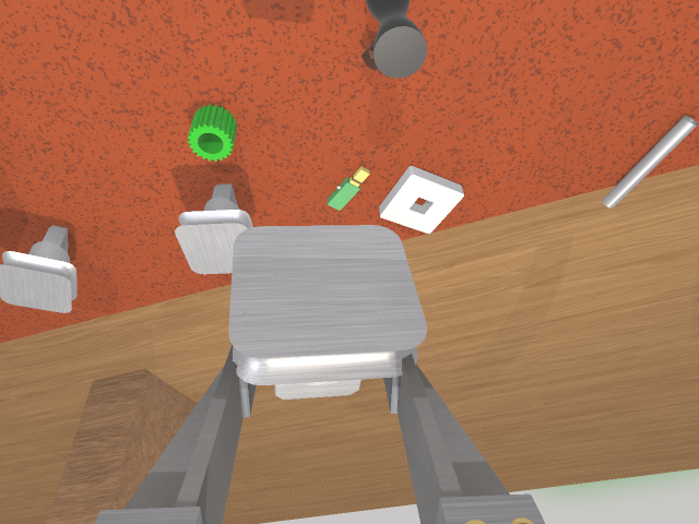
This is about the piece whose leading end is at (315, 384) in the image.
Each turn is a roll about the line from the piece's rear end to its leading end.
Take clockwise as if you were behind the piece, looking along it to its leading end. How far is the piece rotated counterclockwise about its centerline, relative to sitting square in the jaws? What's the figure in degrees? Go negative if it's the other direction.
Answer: 5
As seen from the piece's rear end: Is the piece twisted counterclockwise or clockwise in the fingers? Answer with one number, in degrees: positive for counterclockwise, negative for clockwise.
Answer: 5
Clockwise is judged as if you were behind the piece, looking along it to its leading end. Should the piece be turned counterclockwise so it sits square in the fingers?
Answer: No
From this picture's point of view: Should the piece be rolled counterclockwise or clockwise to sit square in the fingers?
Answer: Clockwise
